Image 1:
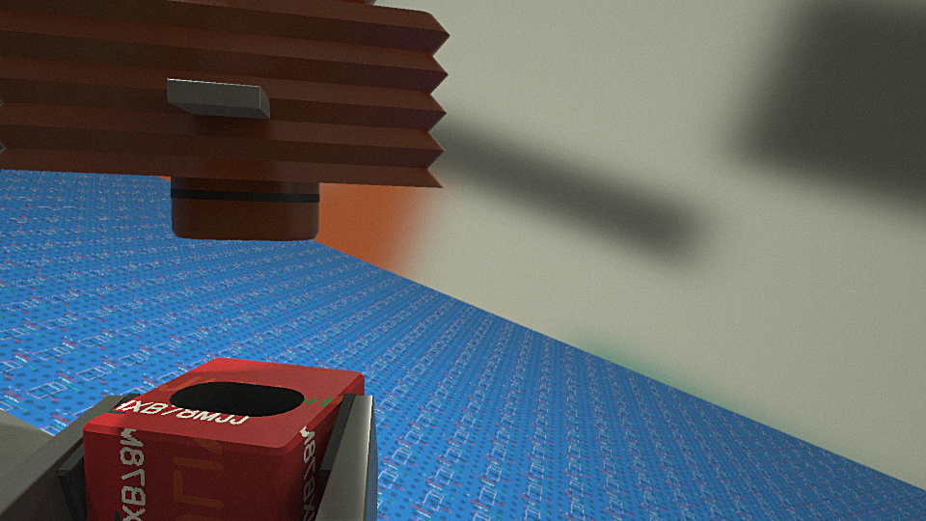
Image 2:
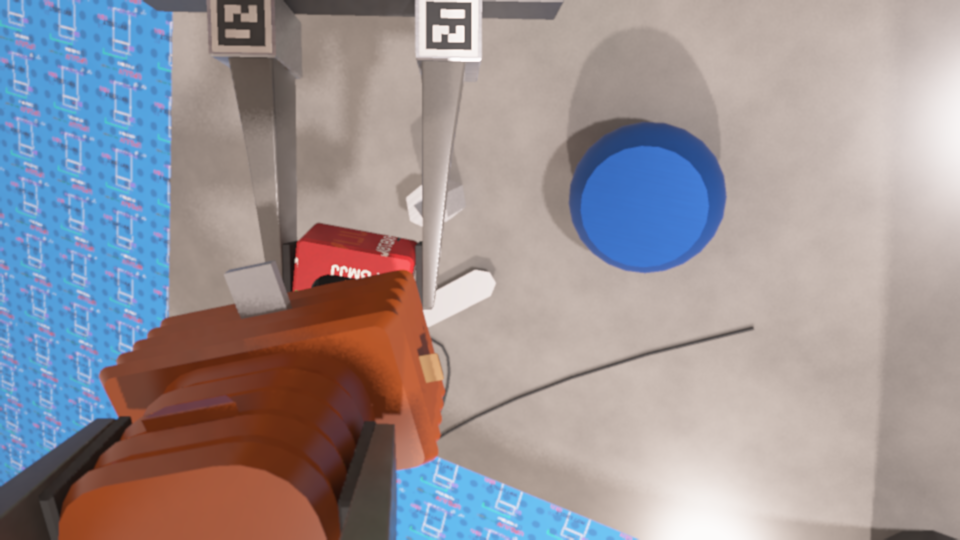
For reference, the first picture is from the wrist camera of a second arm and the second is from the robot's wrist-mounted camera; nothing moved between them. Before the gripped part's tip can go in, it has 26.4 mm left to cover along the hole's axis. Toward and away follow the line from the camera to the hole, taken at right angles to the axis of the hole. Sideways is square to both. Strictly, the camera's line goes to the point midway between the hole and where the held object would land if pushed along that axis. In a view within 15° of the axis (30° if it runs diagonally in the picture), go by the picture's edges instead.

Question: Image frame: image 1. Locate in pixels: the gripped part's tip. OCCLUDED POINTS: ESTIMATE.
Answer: [248, 236]

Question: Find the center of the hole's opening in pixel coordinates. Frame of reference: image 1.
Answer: [237, 397]

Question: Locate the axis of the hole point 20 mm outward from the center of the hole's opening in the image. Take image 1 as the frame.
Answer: [237, 276]

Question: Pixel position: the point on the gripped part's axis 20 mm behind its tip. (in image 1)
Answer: [247, 104]

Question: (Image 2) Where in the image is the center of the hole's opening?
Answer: [349, 297]

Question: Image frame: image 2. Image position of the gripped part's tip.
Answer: [316, 341]

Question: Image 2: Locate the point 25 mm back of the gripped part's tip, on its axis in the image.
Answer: [280, 401]

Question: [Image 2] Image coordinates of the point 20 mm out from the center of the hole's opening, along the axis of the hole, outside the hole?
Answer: [331, 330]

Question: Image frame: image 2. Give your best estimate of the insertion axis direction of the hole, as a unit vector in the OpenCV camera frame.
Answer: [0.01, -0.34, 0.94]

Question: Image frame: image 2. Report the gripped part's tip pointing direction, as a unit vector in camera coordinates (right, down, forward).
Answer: [0.01, -0.34, 0.94]

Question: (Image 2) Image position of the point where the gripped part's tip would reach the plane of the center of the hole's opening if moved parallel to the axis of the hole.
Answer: [342, 296]

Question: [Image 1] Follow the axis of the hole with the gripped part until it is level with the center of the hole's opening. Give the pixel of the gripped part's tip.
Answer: [249, 398]

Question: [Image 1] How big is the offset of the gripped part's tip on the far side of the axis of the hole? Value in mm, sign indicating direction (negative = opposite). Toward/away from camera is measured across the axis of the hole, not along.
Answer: -0.9

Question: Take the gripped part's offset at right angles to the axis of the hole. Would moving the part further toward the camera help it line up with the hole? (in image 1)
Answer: No

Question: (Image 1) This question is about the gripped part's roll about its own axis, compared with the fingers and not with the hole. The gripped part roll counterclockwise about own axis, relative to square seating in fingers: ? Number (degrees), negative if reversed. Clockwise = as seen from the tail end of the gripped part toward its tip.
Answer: 13

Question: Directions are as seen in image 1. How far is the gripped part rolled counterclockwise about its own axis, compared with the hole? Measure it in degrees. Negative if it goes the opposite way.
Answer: 23

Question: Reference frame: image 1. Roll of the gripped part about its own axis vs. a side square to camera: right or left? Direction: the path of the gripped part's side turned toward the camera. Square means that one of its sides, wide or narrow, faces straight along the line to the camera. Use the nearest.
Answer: left
